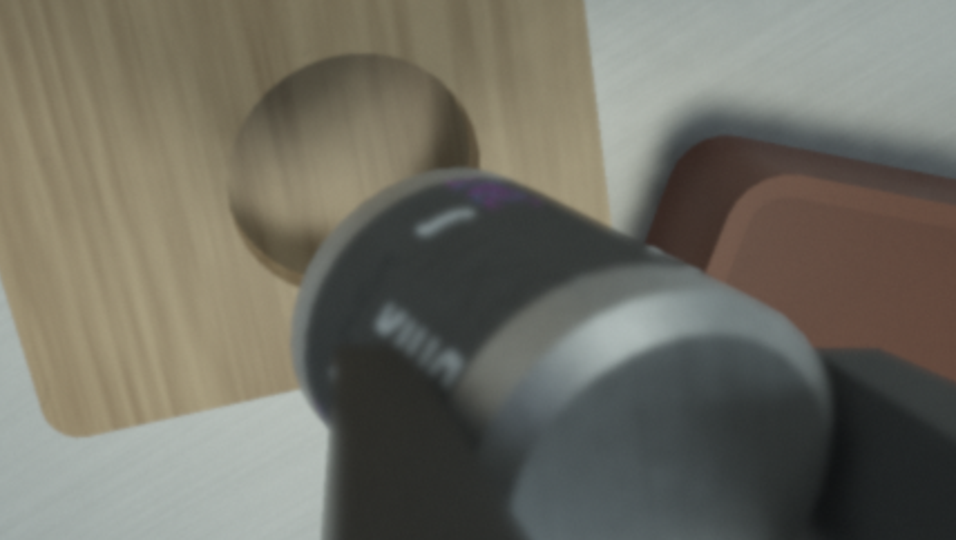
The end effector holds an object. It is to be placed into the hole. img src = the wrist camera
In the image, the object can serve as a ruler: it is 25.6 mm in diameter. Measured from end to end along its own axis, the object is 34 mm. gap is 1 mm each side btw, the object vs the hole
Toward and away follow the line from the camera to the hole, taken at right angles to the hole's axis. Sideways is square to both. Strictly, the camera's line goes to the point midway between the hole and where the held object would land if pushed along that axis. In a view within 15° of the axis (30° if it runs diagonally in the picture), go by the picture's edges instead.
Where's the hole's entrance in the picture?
(353, 179)

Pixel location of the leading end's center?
(425, 310)

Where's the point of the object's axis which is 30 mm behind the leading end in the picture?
(630, 465)

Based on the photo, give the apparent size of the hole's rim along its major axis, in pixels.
258 px

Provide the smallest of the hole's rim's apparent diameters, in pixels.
237 px

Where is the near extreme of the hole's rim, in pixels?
(295, 71)

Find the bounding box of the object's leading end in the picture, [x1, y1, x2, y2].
[305, 187, 542, 426]

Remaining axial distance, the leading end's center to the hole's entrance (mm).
37 mm

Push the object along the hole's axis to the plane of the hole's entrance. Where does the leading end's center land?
(359, 187)

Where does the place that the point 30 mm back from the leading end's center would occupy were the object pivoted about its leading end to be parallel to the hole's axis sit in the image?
(516, 480)

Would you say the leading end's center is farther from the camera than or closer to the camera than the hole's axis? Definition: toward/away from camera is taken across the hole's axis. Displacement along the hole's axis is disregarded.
Farther

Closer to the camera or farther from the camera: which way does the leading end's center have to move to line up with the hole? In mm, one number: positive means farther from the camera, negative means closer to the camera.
-1
